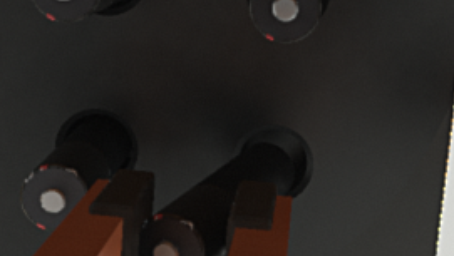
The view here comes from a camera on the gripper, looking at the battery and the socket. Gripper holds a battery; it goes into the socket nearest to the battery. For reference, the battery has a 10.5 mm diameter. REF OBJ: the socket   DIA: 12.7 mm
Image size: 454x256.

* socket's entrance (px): (272, 164)
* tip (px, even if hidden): (266, 170)
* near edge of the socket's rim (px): (276, 131)
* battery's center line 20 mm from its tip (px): (228, 202)
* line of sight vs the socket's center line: 15°
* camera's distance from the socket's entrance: 17.4 cm
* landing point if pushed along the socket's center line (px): (267, 164)
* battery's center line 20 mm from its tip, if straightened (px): (262, 205)
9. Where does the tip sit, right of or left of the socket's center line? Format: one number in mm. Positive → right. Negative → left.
-0.9
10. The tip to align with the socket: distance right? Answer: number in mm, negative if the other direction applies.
+0.9
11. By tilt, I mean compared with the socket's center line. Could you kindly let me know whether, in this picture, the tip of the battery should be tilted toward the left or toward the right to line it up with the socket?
The tip should be tilted toward the left.
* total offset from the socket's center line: 0.9 mm
